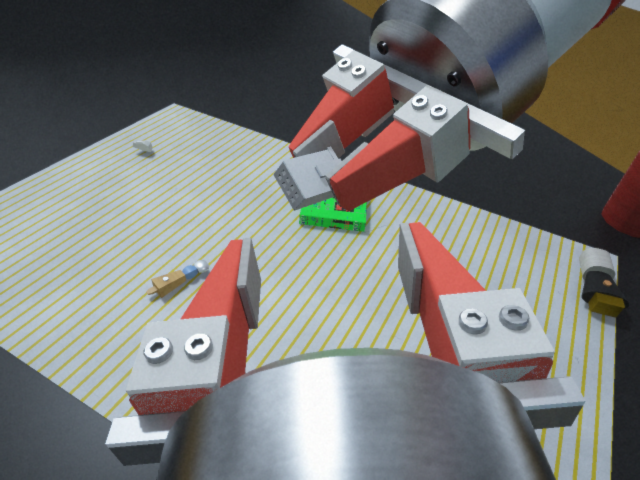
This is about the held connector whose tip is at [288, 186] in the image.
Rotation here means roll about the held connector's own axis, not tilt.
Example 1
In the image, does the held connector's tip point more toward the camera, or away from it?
toward

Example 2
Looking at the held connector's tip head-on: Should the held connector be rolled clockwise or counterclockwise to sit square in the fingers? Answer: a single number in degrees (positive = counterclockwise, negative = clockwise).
+31

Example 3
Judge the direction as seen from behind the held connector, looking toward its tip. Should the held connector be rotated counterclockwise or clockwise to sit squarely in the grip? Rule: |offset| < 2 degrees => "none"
clockwise

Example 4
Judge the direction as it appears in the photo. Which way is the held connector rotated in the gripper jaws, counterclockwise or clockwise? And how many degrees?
clockwise, 31 degrees
